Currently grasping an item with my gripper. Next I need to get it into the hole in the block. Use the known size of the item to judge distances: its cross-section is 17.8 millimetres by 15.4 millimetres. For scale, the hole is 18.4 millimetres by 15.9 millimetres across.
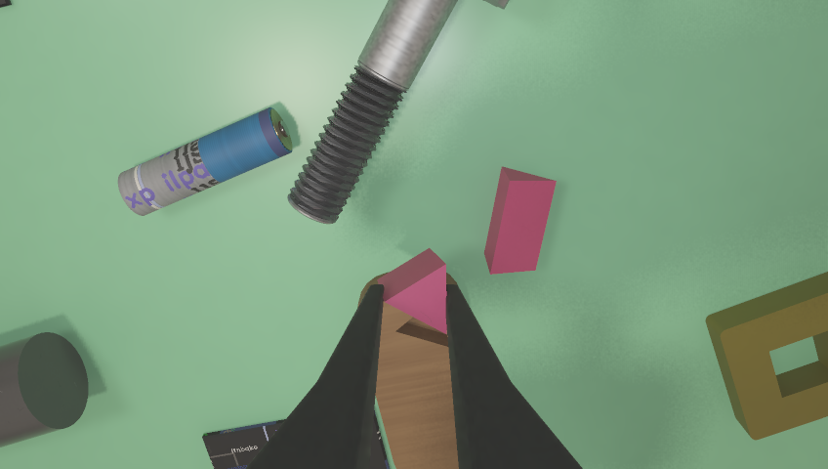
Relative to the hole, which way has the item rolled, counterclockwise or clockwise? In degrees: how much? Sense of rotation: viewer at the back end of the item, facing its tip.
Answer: 12 degrees clockwise
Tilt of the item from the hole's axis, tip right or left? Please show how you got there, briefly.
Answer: Tip at [412, 278]
20 mm back along its center line: [421, 292]
If it were straight, that would be at [412, 308]
The difference has a component of 9.5 px right
At about 3.84 px/mm, that's 9.5 / 3.84 = 2.5 mm
Its back end leans asin(2.5 / 20) = 7° that way, so its tip points left
Final answer: left
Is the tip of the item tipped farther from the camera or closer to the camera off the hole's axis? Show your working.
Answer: Tip at [412, 278]
20 mm back along its center line: [421, 292]
If it were straight, that would be at [412, 308]
The difference has a component of 14.6 px closer to the camera
At about 3.5 px/mm, that's 14.6 / 3.5 = 4.2 mm
Its back end leans asin(4.2 / 20) = 12° that way, so its tip points farther from the camera
Final answer: farther
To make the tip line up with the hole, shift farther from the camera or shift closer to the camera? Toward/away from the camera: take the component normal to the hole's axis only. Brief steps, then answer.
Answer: Tip at [412, 278], hole at [427, 325]
Gap along the axis ≈ 11.4 mm
Pushed straight in, it lands at [412, 263]
Its miss has a component of 61.7 px closer to the camera
Scale that way ≈ 2.92 px/mm
Offset = 61.7 / 2.92 = 21.1 mm
Final answer: farther
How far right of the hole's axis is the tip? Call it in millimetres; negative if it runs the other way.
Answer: -4.4
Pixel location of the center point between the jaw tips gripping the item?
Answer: [413, 290]
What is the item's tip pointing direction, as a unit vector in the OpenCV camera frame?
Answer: [-0.12, -0.12, 0.99]
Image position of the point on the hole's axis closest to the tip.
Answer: [428, 342]
